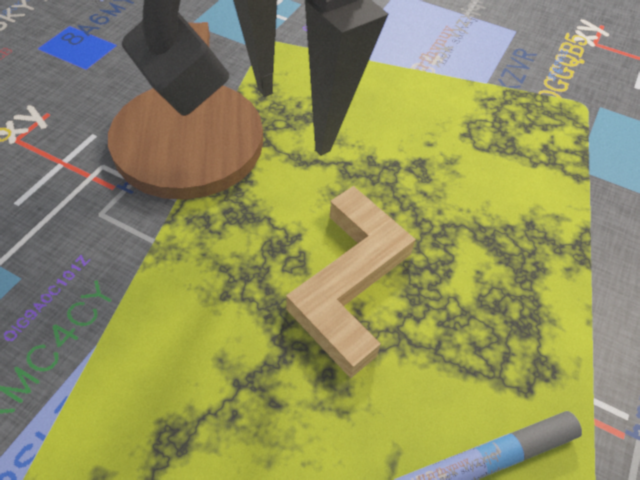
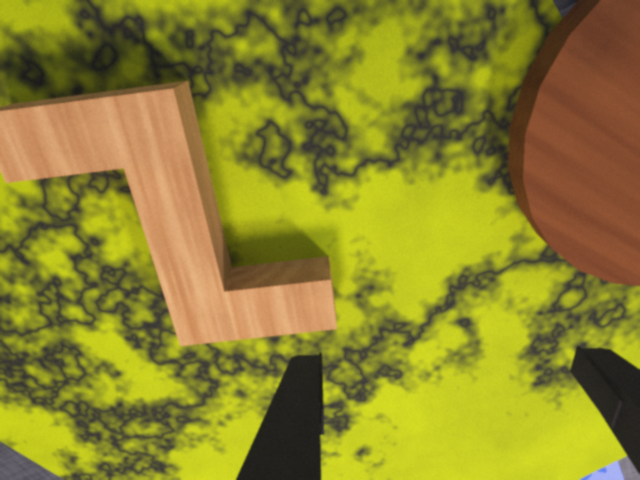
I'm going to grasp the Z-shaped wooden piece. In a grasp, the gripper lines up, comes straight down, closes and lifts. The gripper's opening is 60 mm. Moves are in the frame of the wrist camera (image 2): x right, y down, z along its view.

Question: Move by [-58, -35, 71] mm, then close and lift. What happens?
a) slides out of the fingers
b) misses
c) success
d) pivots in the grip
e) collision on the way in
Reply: e

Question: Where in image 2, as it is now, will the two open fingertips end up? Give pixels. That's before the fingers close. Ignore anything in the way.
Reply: [173, 227] and [325, 224]

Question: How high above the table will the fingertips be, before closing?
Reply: 6 mm

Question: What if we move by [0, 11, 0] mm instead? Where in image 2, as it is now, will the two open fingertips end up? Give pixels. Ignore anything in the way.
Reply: [322, 409] and [572, 403]

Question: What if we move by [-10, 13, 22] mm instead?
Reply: [288, 390] and [496, 385]

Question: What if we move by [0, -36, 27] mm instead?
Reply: [321, 218] and [524, 213]

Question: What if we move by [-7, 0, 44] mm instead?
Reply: [301, 329] and [481, 325]

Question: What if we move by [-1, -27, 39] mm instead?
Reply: [318, 249] and [504, 245]

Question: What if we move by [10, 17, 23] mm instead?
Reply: [357, 401] and [564, 396]

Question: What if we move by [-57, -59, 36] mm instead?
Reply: [143, 146] and [332, 142]

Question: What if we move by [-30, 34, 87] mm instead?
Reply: [251, 389] and [392, 385]
